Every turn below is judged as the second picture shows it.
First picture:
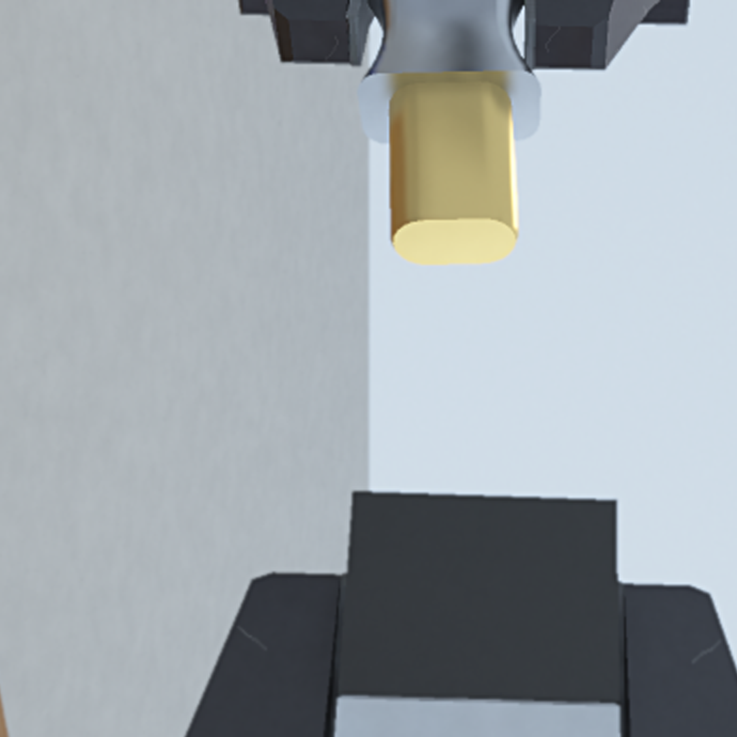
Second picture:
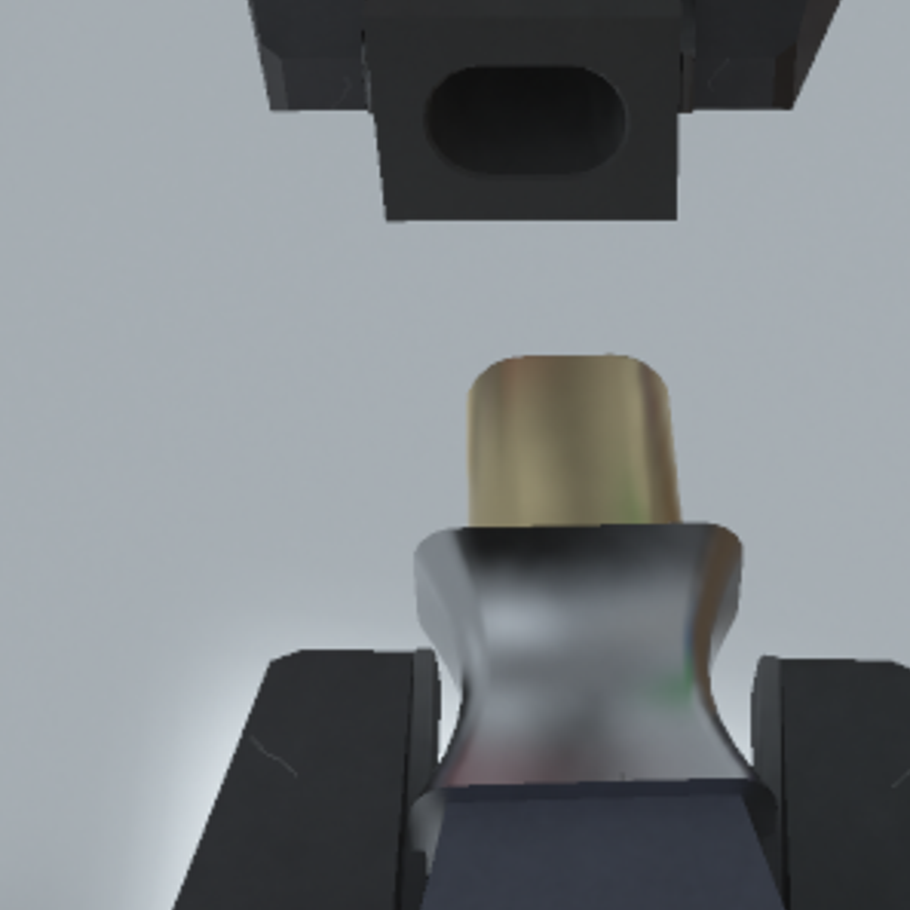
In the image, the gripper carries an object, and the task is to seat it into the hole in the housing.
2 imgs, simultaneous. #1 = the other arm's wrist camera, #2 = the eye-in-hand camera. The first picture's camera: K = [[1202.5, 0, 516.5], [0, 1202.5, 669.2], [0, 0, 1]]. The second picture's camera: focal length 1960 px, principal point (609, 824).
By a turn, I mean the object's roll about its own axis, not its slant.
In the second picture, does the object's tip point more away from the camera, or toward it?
away
